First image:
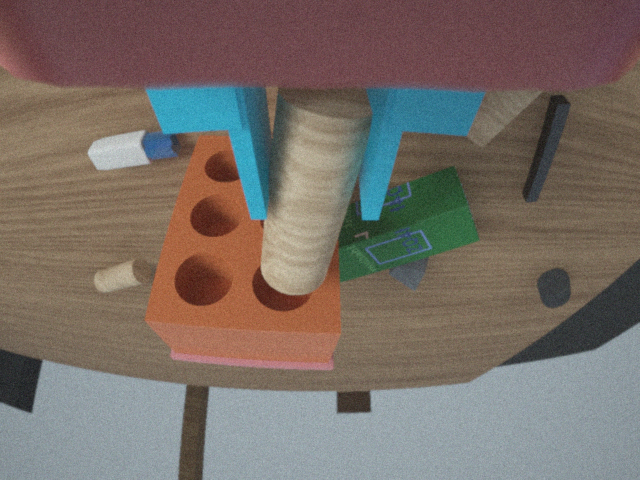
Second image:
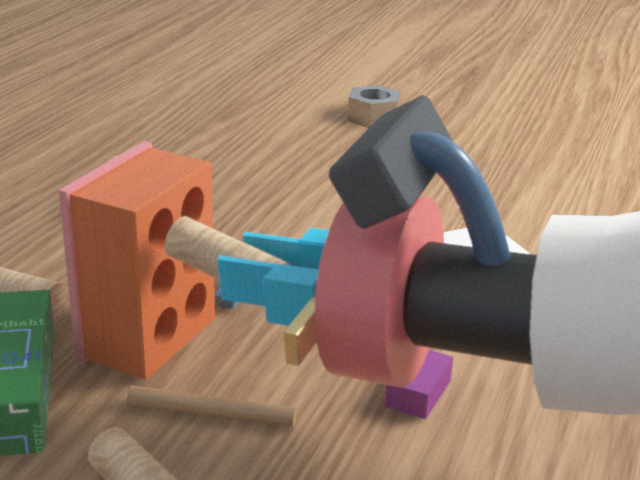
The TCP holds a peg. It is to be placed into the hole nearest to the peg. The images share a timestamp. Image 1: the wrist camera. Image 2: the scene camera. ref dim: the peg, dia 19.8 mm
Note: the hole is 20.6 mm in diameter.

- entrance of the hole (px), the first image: (283, 282)
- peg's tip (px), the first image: (293, 267)
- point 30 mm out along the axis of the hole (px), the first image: (282, 228)
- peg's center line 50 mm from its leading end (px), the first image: (323, 119)
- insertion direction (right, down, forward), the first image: [-0.08, 0.57, 0.82]
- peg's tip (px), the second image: (178, 236)
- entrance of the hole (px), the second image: (161, 229)
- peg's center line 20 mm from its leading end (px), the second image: (213, 252)
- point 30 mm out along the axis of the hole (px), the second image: (216, 244)
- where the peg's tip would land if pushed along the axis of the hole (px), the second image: (157, 230)
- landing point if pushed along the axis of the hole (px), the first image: (293, 285)

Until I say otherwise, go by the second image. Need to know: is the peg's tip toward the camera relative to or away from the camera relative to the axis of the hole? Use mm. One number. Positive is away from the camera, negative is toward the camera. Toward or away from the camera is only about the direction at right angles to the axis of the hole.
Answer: -3.2

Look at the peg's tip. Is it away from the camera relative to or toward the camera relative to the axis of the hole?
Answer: toward

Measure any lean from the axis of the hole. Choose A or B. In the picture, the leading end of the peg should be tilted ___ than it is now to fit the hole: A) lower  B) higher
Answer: A

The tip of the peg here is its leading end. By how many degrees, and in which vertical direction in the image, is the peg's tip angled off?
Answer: 8° up

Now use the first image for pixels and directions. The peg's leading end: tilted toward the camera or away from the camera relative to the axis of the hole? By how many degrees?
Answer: toward, 7°

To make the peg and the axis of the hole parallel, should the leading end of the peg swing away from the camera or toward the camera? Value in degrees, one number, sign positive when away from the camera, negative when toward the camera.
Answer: 7

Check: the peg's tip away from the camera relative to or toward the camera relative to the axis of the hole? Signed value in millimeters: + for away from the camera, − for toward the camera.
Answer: -0.8
